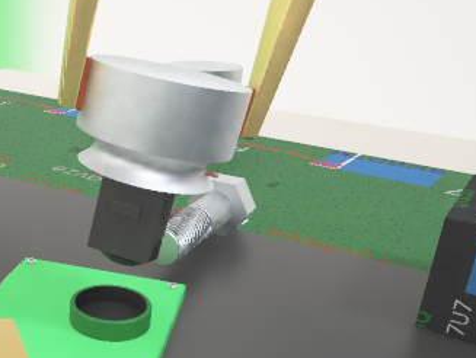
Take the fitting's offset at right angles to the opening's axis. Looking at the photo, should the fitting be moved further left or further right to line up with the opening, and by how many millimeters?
Further left, 4 mm
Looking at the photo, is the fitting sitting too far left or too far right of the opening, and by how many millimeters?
Too far right, 4 mm
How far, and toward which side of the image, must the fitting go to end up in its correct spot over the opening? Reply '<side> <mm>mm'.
left 4mm
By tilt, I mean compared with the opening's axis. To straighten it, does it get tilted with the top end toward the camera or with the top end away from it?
Top toward
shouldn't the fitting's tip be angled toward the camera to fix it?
no
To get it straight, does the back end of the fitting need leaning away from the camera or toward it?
Toward the camera
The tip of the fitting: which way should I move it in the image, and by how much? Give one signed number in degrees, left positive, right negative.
-9°
